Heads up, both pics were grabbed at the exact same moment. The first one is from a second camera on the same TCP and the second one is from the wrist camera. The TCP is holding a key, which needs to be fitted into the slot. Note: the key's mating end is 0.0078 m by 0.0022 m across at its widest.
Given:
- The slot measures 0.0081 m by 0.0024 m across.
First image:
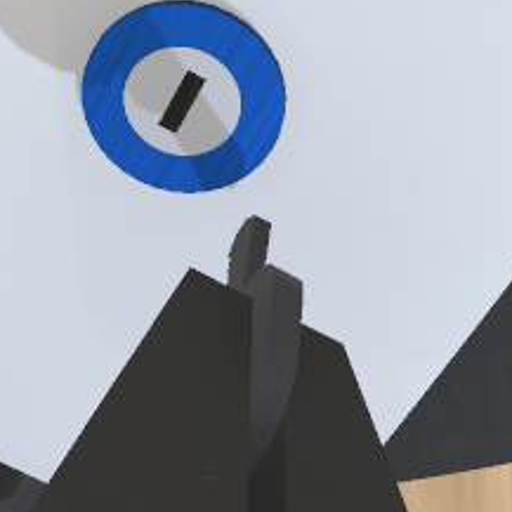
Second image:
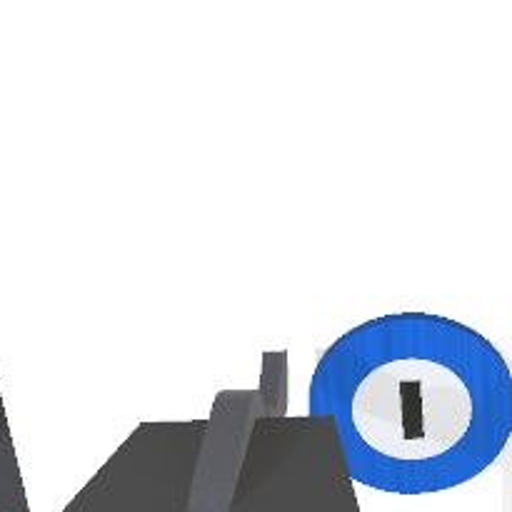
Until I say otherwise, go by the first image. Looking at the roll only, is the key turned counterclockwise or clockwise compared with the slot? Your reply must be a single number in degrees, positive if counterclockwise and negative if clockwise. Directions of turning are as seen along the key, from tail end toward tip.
-1.3
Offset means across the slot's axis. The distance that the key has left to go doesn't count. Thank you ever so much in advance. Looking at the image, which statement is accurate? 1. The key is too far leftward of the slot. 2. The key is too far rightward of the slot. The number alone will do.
2
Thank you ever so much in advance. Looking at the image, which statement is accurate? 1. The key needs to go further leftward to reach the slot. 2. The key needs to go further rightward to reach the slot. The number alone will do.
1
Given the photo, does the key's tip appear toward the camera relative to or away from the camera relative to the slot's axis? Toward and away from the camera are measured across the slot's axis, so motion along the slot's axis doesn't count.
away
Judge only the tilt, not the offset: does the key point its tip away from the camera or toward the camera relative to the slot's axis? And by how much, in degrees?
0.0 degrees
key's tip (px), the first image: (249, 230)
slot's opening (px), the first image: (181, 102)
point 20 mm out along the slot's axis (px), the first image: (152, 184)
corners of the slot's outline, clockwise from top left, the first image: (188, 69), (206, 79), (175, 134), (157, 124)
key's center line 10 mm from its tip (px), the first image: (241, 276)
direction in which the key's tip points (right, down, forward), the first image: [-0.02, -0.44, 0.90]
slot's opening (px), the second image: (411, 410)
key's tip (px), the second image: (277, 359)
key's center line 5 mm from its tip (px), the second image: (272, 384)
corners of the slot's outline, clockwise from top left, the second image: (399, 381), (420, 379), (424, 438), (403, 439)
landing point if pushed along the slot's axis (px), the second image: (280, 345)
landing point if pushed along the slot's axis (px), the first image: (251, 218)
